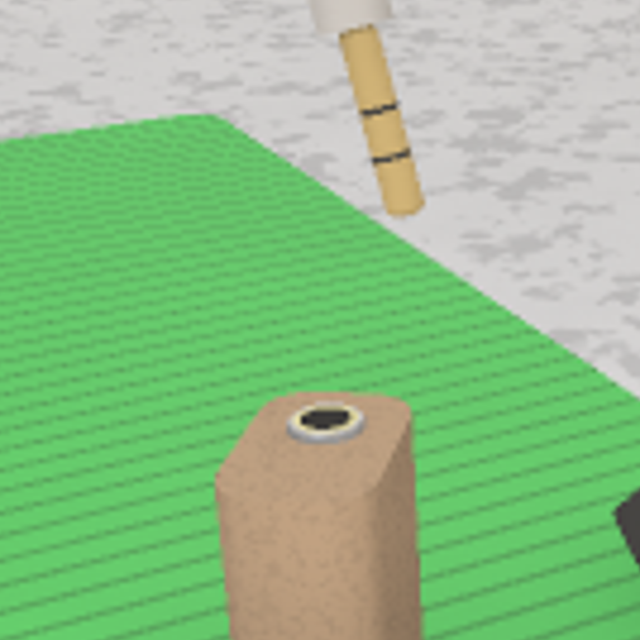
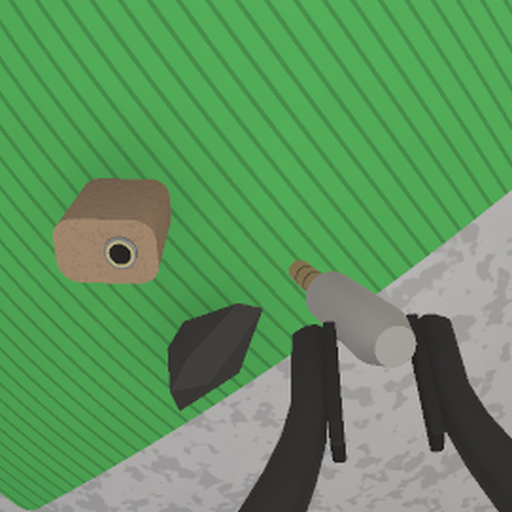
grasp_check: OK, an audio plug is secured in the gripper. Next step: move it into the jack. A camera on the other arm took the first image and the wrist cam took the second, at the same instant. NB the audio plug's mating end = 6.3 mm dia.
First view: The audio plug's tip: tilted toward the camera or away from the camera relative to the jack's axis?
toward
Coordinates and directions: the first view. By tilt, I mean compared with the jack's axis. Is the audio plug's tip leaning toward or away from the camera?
It's leaning toward the camera.
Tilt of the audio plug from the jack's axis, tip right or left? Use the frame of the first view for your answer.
right
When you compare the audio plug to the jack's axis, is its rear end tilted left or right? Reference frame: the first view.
left
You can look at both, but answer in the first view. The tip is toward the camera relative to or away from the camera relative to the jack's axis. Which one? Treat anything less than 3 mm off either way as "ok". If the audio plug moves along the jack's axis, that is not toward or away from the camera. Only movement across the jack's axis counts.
away
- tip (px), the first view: (407, 214)
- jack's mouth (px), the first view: (325, 418)
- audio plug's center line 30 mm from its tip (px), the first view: (356, 27)
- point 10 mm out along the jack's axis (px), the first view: (320, 350)
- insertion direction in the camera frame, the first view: [-0.01, 0.91, 0.42]
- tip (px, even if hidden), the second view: (298, 270)
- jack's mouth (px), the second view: (120, 254)
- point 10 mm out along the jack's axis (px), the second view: (113, 269)
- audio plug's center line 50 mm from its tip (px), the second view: (361, 320)
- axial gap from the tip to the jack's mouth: 11.2 mm
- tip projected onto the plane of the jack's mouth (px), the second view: (294, 253)
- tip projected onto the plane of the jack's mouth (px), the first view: (410, 279)
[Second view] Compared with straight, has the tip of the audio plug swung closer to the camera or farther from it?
farther
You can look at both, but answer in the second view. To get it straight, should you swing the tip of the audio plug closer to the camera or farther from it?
closer
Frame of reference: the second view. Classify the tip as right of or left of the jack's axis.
right
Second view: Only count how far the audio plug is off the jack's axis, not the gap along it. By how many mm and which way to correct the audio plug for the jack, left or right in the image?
52.5 mm left
